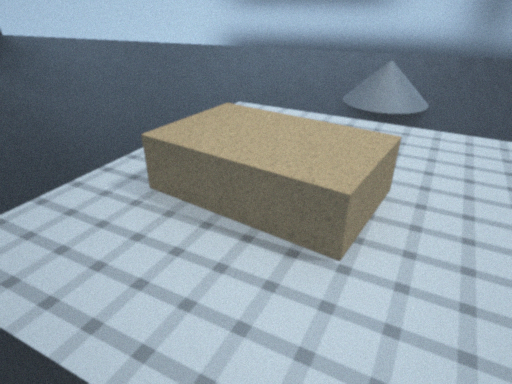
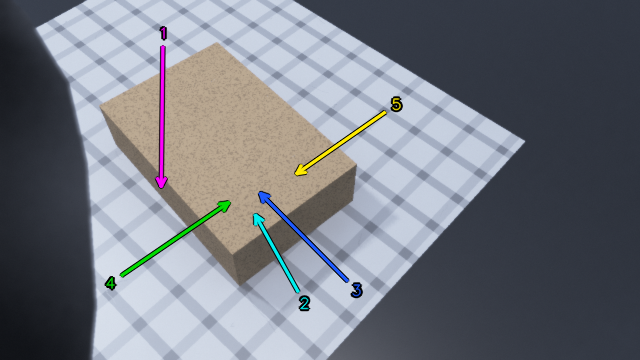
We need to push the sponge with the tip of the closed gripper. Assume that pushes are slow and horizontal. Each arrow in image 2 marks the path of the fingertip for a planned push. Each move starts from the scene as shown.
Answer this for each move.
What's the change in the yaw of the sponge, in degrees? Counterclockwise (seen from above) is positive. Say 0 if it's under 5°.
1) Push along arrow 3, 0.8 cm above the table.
0
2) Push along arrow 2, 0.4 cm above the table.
0
